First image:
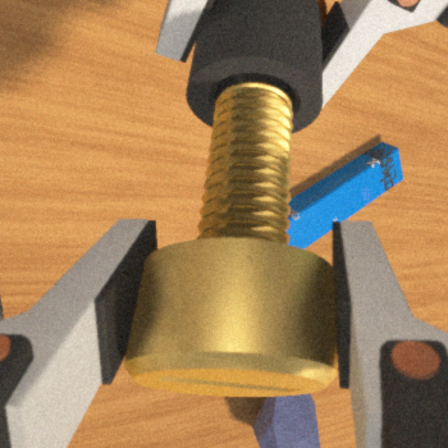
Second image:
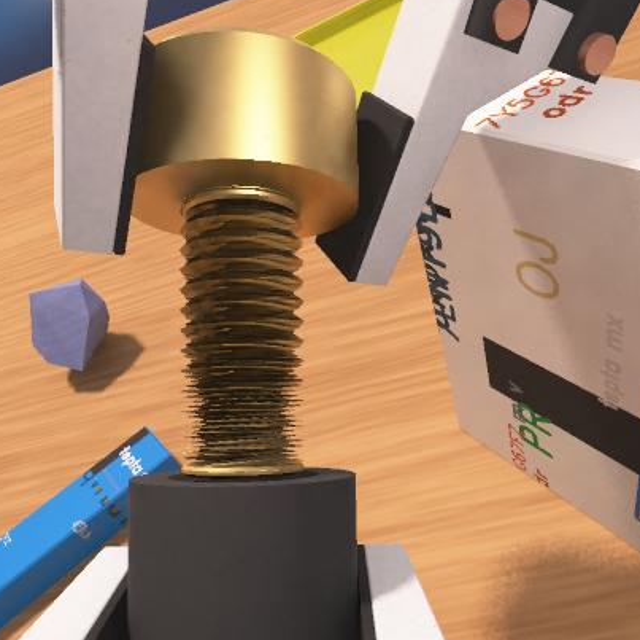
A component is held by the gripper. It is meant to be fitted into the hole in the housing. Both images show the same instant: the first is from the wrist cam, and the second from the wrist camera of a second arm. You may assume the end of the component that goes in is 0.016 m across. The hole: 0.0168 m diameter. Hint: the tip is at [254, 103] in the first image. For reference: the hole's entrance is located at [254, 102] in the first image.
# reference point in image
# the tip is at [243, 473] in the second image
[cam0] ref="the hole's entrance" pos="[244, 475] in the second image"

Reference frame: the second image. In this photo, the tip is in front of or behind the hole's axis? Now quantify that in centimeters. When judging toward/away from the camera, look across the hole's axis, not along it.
0.03 cm behind

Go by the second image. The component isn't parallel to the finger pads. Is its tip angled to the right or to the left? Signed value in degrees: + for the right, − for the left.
0

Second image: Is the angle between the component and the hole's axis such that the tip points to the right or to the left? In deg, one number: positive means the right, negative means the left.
0

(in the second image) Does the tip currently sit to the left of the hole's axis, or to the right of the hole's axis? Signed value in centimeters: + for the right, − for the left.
-0.01

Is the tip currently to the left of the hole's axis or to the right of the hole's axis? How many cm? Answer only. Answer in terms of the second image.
0.01 cm left
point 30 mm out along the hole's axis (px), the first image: [242, 246]
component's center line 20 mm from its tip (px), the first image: [247, 192]
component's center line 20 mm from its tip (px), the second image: [242, 316]
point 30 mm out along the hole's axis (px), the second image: [242, 241]
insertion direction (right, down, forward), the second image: [0.02, 1.00, -0.07]
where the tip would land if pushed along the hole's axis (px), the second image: [243, 474]
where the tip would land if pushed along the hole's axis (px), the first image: [254, 103]
